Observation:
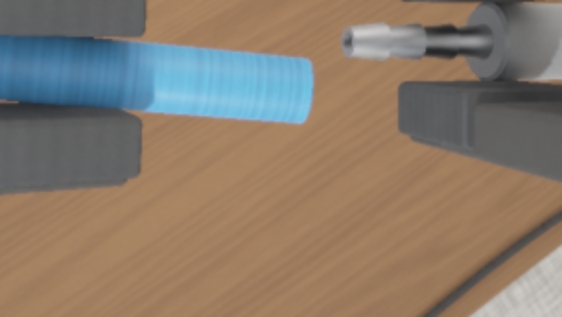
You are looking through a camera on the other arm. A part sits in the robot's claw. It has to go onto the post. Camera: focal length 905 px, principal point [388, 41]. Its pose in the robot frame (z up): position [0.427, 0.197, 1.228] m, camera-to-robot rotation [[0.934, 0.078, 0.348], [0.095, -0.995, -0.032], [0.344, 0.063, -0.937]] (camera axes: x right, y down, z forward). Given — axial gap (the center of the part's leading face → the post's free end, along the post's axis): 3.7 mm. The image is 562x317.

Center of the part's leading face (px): [305, 91]
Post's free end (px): [347, 41]
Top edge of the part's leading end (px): [308, 59]
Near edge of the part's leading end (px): [313, 91]
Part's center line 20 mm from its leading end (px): [172, 79]
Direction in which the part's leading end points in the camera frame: [0.94, 0.10, 0.33]
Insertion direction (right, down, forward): [0.87, 0.00, 0.49]
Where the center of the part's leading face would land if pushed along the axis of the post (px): [326, 90]
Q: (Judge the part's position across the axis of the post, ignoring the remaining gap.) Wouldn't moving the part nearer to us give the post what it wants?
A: Yes
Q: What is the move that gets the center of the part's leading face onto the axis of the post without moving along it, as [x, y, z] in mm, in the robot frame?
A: [0.5, 8.1, 6.8]
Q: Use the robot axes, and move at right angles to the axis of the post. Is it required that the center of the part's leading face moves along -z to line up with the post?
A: No
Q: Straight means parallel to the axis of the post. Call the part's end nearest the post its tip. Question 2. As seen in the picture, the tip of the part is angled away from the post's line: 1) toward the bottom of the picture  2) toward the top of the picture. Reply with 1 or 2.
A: 1
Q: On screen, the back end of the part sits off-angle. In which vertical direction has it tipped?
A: Up
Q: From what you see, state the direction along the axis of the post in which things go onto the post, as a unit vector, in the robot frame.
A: [0.99, 0.07, -0.16]
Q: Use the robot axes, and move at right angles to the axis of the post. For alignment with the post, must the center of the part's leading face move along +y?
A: Yes
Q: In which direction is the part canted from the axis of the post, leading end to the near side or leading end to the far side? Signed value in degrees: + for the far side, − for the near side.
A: -9
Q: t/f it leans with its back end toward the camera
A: false
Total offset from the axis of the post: 10.6 mm
